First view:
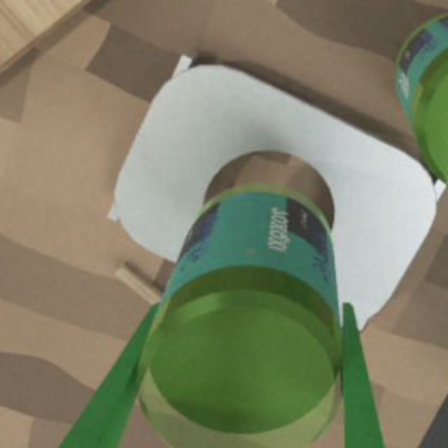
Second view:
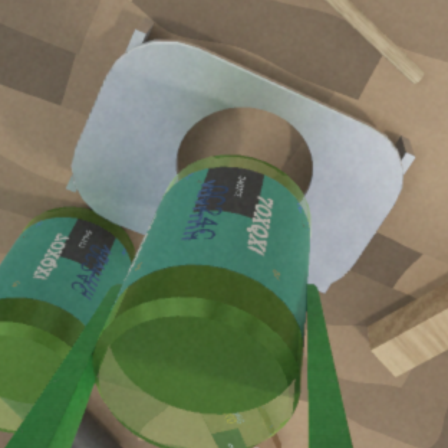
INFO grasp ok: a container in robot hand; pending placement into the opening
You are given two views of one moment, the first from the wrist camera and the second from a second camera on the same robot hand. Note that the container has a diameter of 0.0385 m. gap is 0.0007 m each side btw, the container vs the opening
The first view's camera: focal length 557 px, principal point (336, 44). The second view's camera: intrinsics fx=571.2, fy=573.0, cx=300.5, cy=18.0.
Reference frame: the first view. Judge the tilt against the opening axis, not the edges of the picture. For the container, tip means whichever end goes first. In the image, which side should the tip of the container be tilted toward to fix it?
Right
